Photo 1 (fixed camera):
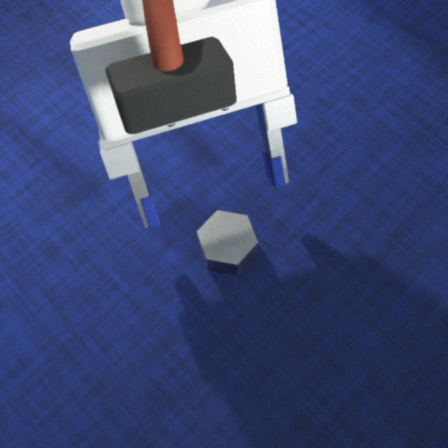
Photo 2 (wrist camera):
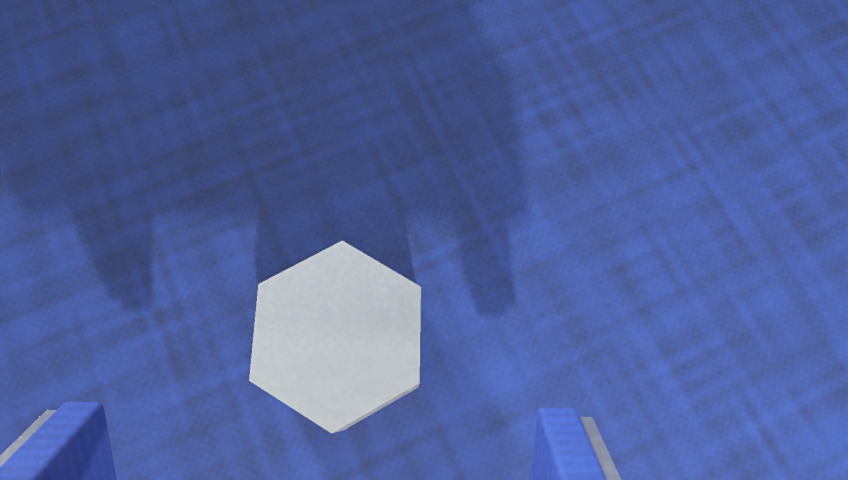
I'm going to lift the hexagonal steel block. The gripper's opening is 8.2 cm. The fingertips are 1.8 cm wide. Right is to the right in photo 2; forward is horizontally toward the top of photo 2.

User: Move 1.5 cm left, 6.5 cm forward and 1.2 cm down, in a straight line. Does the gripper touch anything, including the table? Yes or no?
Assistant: No
